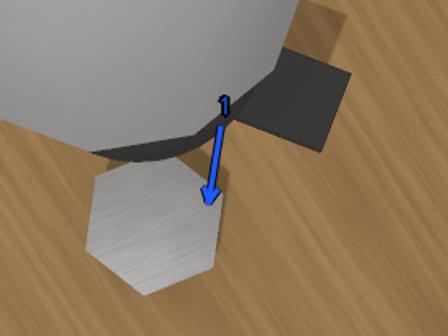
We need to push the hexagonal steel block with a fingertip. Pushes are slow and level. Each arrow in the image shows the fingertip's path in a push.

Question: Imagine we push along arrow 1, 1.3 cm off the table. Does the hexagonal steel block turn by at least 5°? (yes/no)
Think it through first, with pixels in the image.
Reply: The push goes from (220, 127) to (208, 201).
In the image, it goes mostly down.
The center of mass is at (156, 221).
The push's line passes right of the center of mass.
Pushing down, right of the center of mass, turns it clockwise.
Answer: yes
